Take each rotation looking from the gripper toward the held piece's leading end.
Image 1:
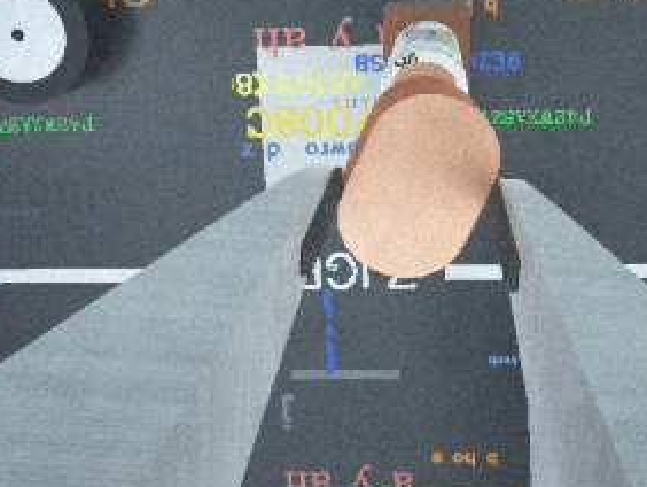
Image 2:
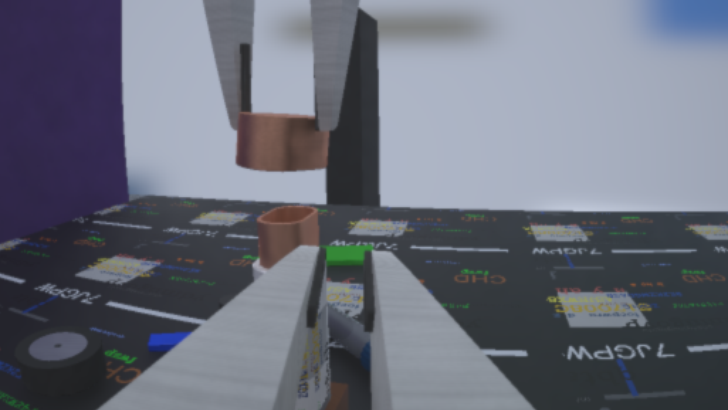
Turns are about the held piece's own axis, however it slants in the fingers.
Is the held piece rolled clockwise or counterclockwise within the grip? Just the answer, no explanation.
Clockwise
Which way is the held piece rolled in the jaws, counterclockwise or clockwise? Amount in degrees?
Clockwise, 21°
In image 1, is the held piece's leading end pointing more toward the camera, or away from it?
Away
